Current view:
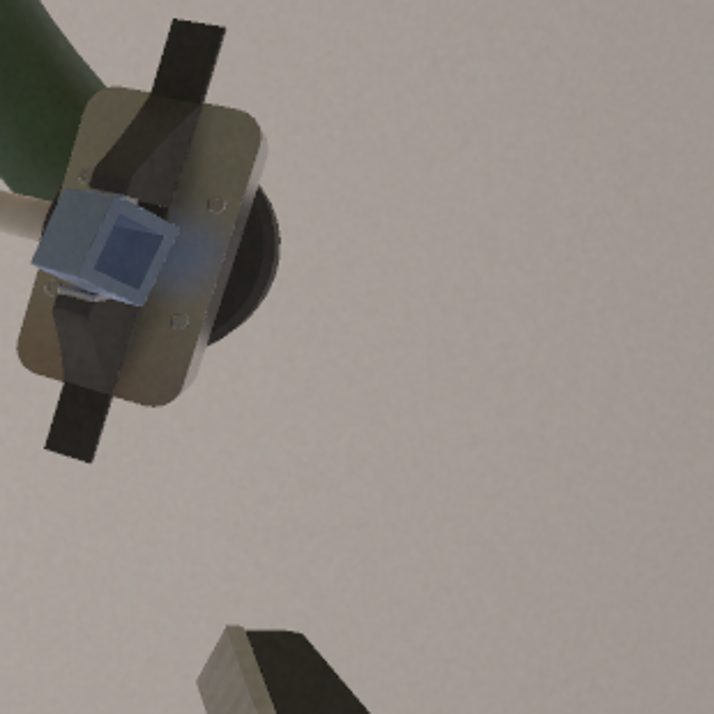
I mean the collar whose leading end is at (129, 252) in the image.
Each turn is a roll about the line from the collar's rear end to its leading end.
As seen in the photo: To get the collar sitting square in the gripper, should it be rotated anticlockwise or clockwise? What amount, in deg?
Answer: anticlockwise, 11°
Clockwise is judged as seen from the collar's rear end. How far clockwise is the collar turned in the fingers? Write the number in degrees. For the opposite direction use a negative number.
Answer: -11
